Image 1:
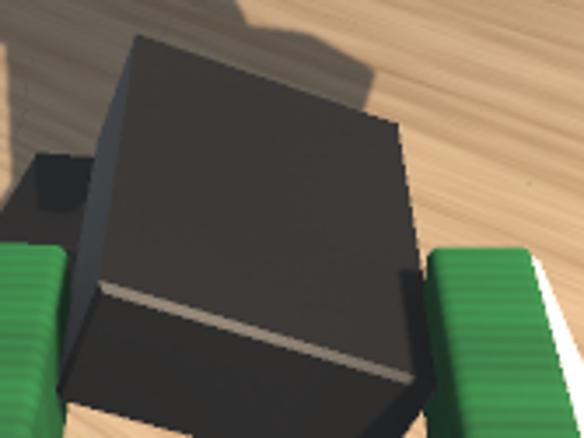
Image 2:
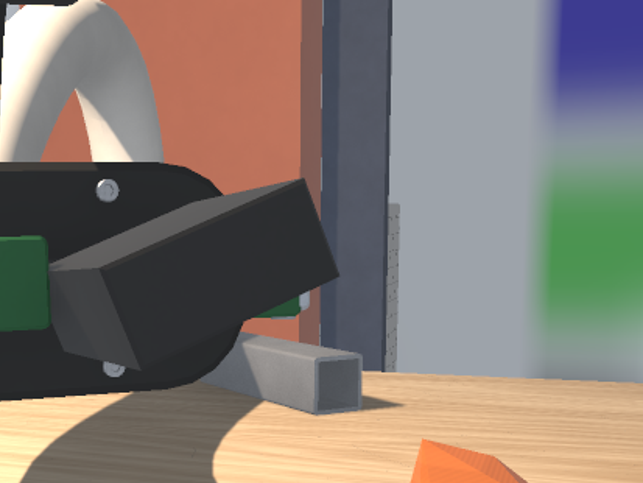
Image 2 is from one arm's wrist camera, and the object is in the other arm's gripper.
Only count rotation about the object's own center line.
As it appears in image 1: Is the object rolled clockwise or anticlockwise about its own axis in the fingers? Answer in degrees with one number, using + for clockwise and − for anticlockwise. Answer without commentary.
21
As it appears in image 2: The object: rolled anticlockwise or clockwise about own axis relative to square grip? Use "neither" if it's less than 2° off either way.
Anticlockwise
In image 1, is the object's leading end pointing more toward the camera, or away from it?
Away
